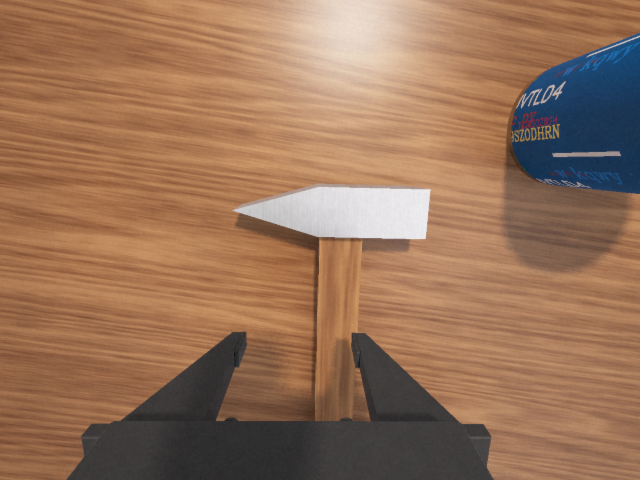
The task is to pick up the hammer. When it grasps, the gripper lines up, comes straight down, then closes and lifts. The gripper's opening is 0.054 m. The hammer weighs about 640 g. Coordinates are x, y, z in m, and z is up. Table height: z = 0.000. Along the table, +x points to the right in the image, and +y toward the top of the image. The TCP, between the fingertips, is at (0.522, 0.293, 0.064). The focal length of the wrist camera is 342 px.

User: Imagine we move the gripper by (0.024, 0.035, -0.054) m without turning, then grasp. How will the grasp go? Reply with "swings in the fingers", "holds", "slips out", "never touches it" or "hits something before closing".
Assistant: holds

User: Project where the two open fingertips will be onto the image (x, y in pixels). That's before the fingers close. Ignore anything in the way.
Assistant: (298, 246) and (381, 247)

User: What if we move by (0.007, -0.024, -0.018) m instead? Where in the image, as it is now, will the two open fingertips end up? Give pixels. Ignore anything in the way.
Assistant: (267, 359) and (359, 359)

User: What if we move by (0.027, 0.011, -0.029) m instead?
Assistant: (300, 296) and (391, 297)

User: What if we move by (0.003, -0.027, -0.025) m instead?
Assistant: (261, 357) and (350, 358)

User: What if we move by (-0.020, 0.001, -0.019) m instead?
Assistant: (218, 319) and (313, 320)

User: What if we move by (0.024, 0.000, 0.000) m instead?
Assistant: (293, 338) and (397, 338)

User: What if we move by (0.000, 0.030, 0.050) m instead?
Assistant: (215, 333) and (367, 334)

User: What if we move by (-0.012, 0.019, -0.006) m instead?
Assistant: (222, 298) and (327, 299)

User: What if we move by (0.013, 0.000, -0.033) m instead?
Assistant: (279, 311) and (367, 311)
